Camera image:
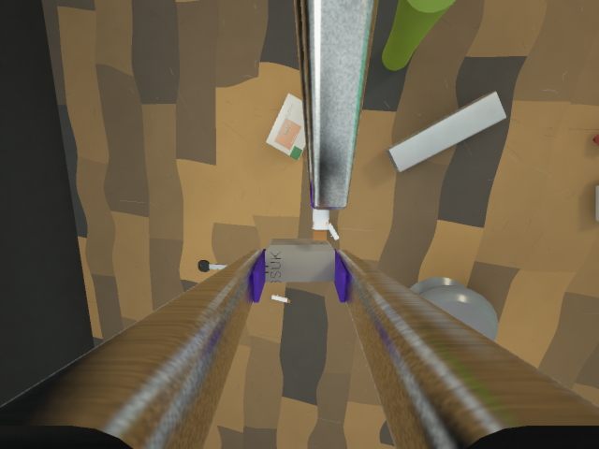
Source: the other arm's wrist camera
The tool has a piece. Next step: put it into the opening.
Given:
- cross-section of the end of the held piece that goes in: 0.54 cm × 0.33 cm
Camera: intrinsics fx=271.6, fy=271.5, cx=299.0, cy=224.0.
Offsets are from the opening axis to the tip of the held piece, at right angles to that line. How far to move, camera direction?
11.5 mm away from the camera.
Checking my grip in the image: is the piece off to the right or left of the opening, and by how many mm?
Right, 1.6 mm
